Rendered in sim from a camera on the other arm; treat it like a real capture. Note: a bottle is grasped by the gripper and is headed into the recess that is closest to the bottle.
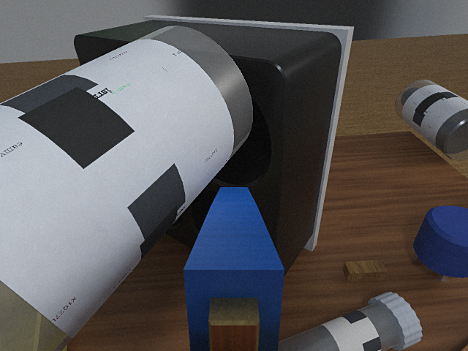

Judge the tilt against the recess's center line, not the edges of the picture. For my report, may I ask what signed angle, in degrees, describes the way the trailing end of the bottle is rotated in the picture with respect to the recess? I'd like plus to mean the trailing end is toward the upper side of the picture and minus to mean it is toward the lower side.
-9°
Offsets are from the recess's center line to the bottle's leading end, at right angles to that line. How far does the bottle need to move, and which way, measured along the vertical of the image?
22.0 mm toward the bottom
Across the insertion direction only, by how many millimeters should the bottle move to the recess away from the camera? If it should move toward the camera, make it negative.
+15.4 mm
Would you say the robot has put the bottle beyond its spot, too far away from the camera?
No
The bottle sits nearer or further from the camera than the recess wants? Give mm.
Nearer, 15.4 mm.
